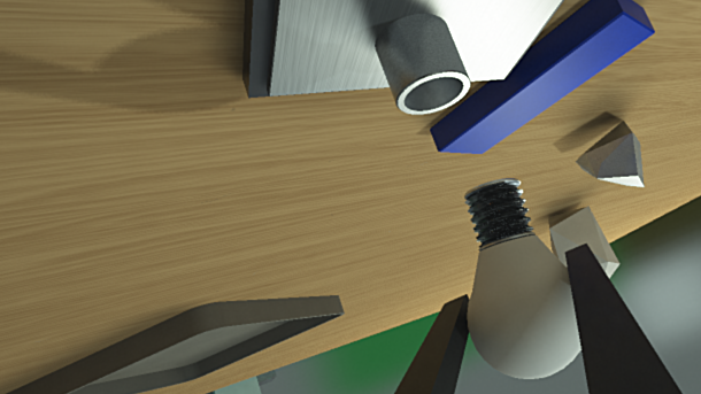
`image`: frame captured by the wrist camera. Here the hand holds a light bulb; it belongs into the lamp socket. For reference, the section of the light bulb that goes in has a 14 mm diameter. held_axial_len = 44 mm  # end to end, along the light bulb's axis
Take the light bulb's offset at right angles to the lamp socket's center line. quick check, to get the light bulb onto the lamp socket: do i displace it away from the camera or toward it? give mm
away from the camera, 2 mm
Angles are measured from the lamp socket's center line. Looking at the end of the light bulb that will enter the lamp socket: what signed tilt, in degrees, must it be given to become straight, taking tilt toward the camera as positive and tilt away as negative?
-3°
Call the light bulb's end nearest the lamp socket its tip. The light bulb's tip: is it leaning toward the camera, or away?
toward
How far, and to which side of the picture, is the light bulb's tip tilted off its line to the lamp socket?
5° to the right
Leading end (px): x=491, y=187
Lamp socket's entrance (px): x=434, y=94
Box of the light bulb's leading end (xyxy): [463, 177, 518, 197]
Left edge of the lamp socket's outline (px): x=405, y=105
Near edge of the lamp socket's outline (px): x=428, y=80
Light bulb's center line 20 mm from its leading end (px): x=515, y=269
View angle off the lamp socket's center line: 63°
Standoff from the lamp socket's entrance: 28 mm
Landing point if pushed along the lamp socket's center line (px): x=449, y=84
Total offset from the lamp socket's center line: 5 mm
